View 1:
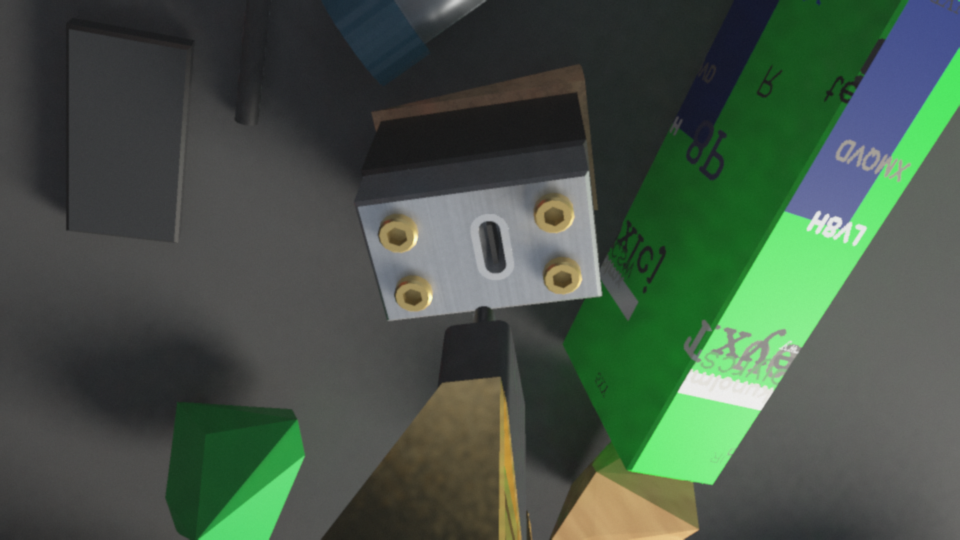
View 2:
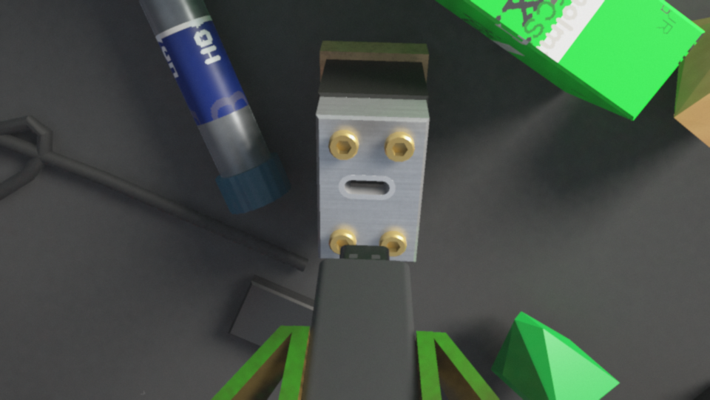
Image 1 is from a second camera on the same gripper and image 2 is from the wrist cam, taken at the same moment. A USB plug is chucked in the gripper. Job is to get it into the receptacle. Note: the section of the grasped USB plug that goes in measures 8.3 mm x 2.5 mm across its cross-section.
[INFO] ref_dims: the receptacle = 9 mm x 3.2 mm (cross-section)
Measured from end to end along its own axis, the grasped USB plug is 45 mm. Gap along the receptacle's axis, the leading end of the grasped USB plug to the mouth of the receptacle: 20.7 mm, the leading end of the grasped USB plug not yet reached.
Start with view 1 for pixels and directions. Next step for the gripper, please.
It's lined up and straight, so slide it straight in.
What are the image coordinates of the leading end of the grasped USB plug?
[487, 332]
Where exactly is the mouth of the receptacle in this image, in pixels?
[492, 247]
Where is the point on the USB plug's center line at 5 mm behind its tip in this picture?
[486, 357]
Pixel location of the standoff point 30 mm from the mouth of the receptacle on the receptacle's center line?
[485, 380]
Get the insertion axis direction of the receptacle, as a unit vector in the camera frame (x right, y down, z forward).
[0.04, -0.53, 0.85]
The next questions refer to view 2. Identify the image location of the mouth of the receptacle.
[366, 187]
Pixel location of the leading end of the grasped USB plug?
[364, 250]
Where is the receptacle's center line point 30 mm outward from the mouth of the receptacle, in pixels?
[363, 286]
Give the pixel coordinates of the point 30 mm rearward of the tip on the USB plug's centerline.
[360, 395]
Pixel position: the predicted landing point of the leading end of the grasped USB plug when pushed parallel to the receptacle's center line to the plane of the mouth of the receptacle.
[367, 187]
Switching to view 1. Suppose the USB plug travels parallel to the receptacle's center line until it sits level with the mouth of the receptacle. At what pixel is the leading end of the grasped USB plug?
[492, 247]
